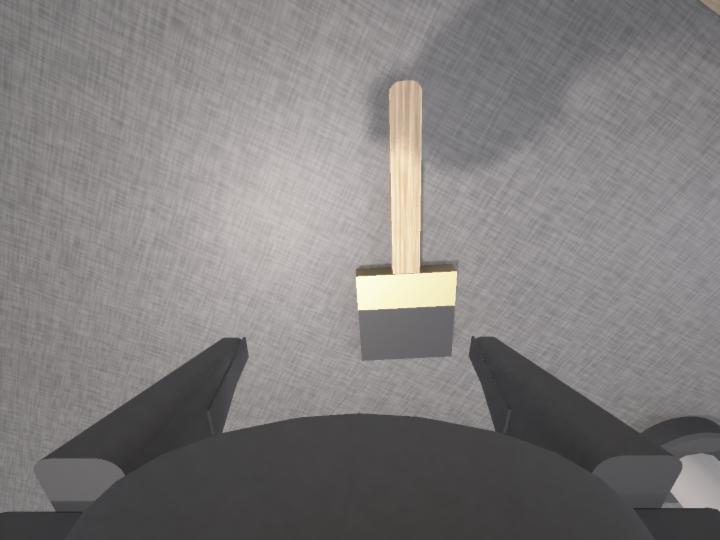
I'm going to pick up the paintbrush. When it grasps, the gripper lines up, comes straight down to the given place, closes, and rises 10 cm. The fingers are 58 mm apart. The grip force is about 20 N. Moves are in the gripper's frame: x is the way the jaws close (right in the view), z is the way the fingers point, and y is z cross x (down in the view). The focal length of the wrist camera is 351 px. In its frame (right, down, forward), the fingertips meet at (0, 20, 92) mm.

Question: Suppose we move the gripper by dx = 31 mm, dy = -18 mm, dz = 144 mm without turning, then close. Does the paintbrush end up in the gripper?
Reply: Yes

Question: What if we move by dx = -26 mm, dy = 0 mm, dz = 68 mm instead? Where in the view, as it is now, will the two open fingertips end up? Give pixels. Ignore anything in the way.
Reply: (232, 251) and (365, 251)

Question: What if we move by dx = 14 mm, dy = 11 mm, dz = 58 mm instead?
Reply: (323, 284) and (459, 284)
